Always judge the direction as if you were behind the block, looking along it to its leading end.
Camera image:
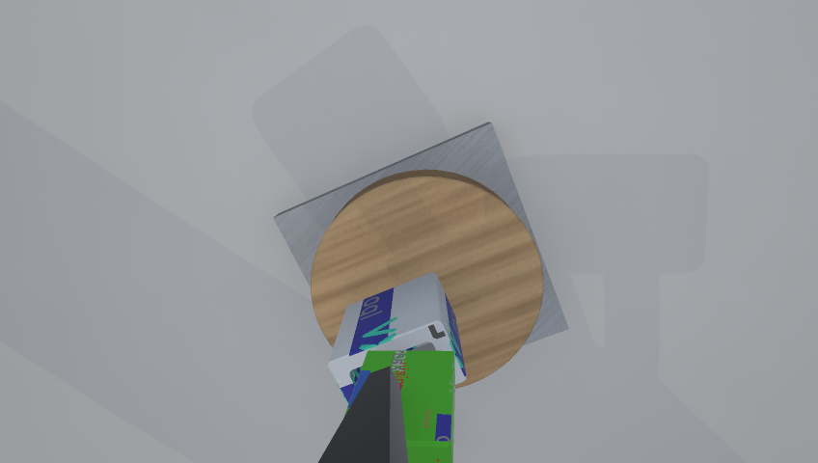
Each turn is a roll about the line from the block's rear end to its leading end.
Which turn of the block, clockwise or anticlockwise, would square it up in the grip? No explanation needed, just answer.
Anticlockwise
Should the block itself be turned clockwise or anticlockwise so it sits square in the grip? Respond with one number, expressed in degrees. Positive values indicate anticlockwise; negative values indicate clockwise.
19.9
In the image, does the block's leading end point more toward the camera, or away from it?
Away
